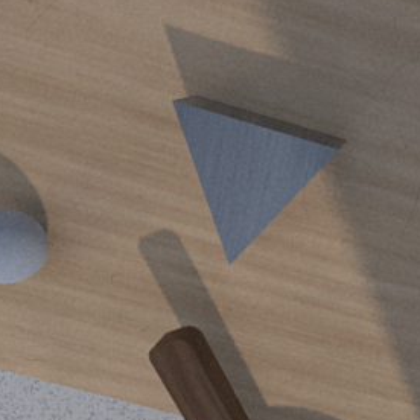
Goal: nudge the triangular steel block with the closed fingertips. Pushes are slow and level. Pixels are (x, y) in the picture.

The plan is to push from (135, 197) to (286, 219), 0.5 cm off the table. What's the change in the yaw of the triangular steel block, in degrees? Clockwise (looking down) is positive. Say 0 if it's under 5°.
-57

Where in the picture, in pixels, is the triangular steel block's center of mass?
(255, 168)
